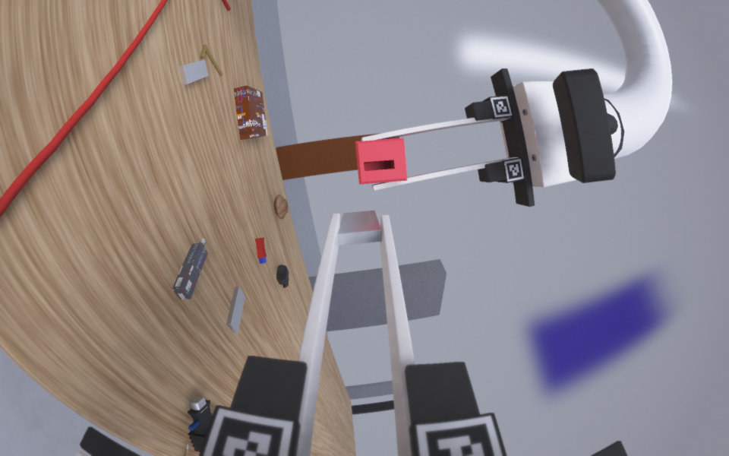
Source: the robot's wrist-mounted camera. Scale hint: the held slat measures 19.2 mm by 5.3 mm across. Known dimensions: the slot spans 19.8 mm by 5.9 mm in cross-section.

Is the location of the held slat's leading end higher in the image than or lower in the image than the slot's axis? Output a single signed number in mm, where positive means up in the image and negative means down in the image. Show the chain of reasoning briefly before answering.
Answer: Tip at (359,215), slot at (379,165)
Gap along the axis ≈ 12.0 mm
Pushed straight in, it lands at (359,213)
Its miss has a component of 47.8 px down in the image
Scale that way ≈ 1.53 px/mm
Offset = 47.8 / 1.53 = 31.2 mm
=> -31.2
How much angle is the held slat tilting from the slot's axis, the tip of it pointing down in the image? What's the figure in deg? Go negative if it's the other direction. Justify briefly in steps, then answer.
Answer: Tip at (359,215)
50 mm back along its center line: (359,237)
If it were straight, that would be at (358,233)
The difference has a component of 4.2 px down in the image
At about 2.23 px/mm, that's 4.2 / 2.23 = 1.9 mm
Its back end leans asin(1.9 / 50) = 2° that way, so its tip points up in the image
=> -2
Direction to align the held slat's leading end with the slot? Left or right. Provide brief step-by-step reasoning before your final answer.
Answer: Tip at (359,215), slot at (379,165)
Gap along the axis ≈ 12.0 mm
Pushed straight in, it lands at (359,213)
Its miss has a component of 19.6 px left
Scale that way ≈ 1.54 px/mm
Offset = 19.6 / 1.54 = 12.7 mm
=> right
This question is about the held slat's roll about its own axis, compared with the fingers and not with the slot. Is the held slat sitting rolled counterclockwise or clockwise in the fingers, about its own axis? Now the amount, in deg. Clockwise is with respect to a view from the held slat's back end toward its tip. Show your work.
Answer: Across its tip, its midline runs from (343,217) to (375,214)
Square in the fingers, that would run from (343,215) to (375,216)
So it's rolled about 7° counterclockwise
=> counterclockwise, 7°
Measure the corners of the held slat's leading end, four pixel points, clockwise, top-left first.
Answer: (343,213), (374,210), (375,218), (344,221)
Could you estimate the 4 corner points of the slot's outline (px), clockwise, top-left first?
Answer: (363,162), (394,159), (394,168), (364,171)
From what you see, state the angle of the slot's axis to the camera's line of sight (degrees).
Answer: 4°
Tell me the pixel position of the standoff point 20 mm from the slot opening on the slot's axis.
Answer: (381,164)
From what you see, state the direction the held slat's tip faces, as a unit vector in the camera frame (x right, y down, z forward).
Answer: [-0.02, -0.22, 0.97]
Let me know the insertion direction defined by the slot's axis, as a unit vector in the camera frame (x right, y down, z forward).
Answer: [-0.01, -0.19, 0.98]
